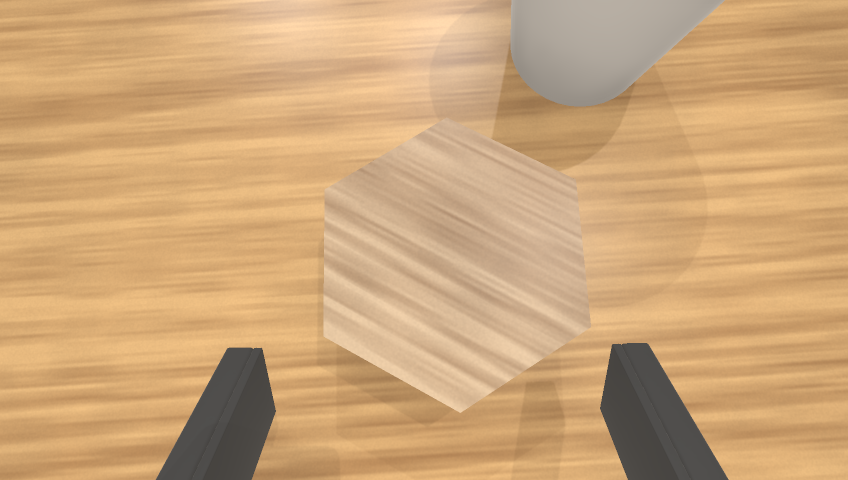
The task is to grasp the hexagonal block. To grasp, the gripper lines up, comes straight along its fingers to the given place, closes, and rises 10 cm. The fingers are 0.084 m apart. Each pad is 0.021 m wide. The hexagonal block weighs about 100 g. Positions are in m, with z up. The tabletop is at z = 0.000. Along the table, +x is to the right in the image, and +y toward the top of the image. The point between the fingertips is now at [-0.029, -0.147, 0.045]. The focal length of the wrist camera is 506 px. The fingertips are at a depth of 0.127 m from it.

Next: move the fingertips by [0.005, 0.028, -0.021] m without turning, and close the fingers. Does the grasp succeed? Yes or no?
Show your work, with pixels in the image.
Open fingertips: [314, 281] and [592, 277]
Their height above the table: 0.024 m
Way in: clear.
The fingers overlap it by 0.027 m from their tips.
Width at the pads: 0.072 m
Once gripped, the pads press on it head-on.
Weight: about 100 g
Center of mass: [451, 266]
The pads can hold that.
Answer: Yes
